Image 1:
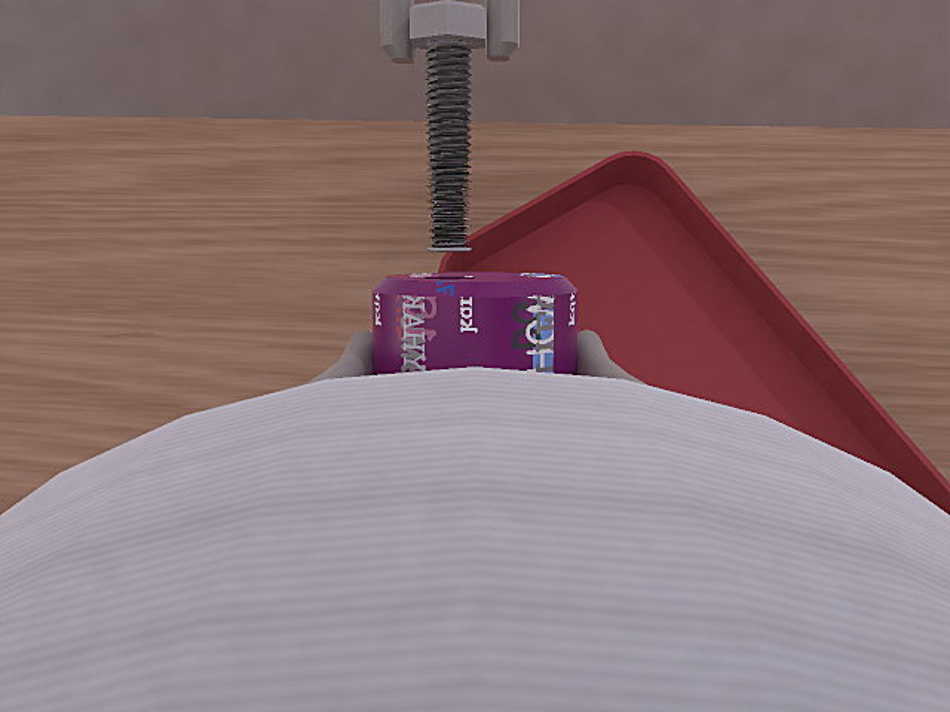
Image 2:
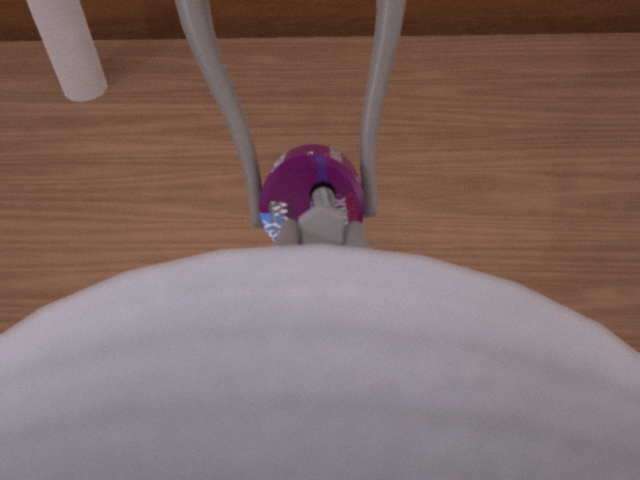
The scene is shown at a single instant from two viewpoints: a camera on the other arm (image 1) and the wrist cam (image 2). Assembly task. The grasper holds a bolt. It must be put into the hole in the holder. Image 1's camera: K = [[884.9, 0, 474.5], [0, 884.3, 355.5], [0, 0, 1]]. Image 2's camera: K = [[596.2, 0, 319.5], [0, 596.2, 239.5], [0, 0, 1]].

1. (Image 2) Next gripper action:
It's lined up and straight, so slide it straight in.
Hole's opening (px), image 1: [450, 277]
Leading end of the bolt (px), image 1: [449, 251]
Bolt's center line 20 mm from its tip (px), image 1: [448, 134]
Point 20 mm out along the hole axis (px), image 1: [449, 161]
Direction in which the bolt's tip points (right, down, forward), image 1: [0.00, 0.99, 0.14]
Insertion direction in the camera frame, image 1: [0.00, 0.99, 0.14]
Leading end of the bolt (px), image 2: [323, 198]
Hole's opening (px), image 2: [322, 194]
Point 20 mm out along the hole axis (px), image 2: [322, 208]
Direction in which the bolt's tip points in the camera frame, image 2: [0.01, -0.30, 0.96]
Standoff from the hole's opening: 4.6 mm
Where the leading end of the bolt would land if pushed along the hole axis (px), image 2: [323, 195]
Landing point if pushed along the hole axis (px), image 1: [449, 277]

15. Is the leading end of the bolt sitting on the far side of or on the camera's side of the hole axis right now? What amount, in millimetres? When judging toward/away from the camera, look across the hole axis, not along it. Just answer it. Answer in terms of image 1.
0.3 mm to the far side

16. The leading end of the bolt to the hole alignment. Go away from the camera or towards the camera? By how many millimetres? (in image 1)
0.3 mm towards
